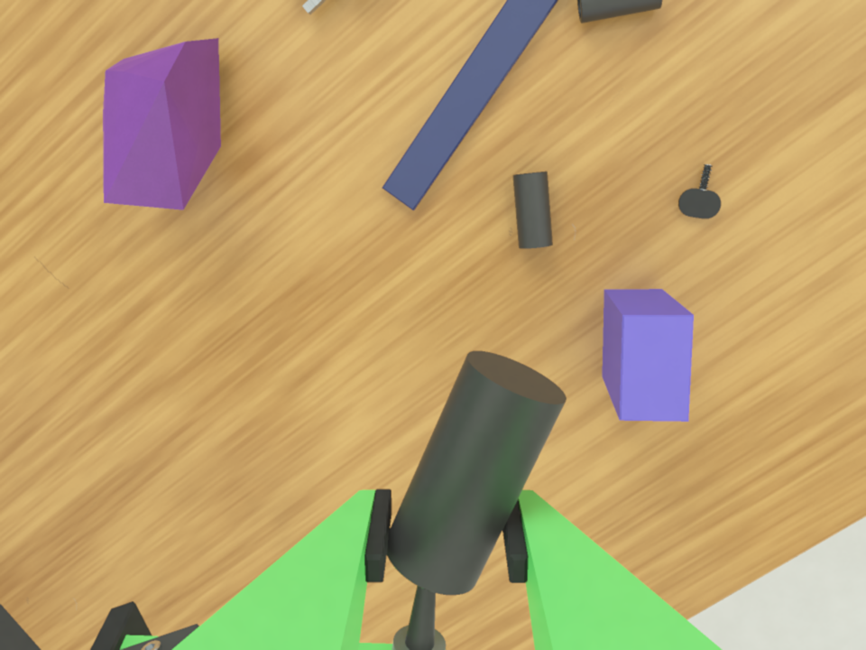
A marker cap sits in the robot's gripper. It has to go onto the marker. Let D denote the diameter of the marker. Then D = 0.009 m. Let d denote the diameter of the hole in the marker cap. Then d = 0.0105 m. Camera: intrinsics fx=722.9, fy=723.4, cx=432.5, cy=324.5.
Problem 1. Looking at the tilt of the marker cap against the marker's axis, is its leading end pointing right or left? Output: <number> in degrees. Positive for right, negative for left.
-16

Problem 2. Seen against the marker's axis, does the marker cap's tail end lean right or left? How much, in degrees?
16° right

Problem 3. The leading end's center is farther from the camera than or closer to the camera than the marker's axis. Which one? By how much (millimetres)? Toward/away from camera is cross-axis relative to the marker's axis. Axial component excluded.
1.7 mm closer

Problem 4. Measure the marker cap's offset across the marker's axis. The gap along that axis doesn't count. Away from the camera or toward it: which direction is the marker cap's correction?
Away from the camera.

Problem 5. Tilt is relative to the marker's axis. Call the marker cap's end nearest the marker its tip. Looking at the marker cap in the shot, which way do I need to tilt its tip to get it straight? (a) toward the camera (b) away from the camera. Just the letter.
b

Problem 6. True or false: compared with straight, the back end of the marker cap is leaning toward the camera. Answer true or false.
false
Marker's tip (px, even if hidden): (427, 581)
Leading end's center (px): (430, 561)
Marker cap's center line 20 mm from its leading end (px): (485, 442)
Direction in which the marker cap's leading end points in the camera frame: [-0.38, 0.89, 0.26]
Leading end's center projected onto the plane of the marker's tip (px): (426, 589)
